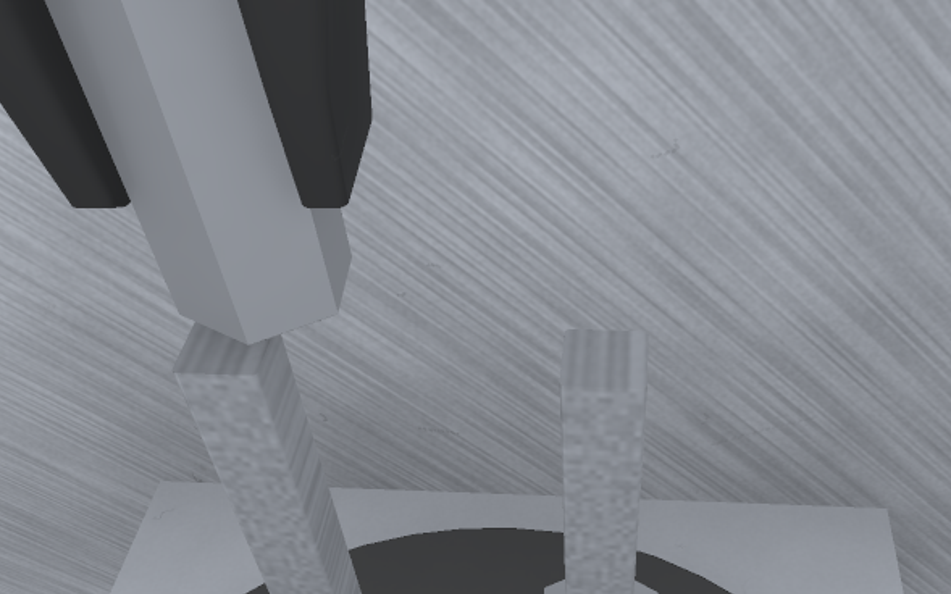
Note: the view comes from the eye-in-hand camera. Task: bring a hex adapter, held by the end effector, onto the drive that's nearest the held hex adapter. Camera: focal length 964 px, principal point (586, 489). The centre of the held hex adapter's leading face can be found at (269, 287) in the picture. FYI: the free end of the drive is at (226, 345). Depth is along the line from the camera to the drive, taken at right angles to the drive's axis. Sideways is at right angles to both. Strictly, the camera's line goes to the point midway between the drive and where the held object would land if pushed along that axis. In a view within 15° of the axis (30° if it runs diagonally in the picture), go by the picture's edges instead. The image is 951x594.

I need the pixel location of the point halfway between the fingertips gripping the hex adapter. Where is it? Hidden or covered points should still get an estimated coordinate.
(233, 170)
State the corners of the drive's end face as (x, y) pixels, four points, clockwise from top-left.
(197, 316), (278, 319), (256, 375), (170, 372)
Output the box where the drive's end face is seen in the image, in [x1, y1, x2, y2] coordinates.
[170, 316, 278, 375]
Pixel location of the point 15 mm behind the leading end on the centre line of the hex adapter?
(208, 102)
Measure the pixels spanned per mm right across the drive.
14.0
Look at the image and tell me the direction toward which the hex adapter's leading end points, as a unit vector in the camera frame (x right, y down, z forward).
[0.01, 0.64, 0.77]
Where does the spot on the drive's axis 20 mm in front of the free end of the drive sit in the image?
(130, 86)
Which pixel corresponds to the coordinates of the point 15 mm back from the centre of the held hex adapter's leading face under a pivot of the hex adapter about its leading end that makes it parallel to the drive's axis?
(211, 100)
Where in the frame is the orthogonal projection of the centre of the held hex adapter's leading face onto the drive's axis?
(218, 326)
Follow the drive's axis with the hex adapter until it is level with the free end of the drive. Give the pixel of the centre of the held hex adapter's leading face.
(275, 307)
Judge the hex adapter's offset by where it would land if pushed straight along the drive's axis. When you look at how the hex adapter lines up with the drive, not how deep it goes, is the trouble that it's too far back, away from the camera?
Yes
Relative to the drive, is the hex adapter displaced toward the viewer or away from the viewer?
Away from the viewer
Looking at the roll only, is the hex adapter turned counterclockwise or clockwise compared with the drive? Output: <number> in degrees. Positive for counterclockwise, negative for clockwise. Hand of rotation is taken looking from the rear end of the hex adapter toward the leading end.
3
